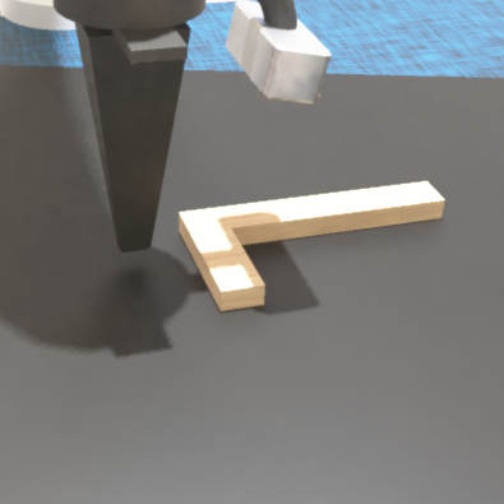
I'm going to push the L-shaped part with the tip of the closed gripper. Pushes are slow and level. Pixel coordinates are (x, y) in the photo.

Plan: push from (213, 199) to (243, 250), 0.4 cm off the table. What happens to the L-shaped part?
It slides, and turns counterclockwise by about 25° (seen from above).

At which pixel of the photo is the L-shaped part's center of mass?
(290, 229)

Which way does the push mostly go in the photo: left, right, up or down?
down
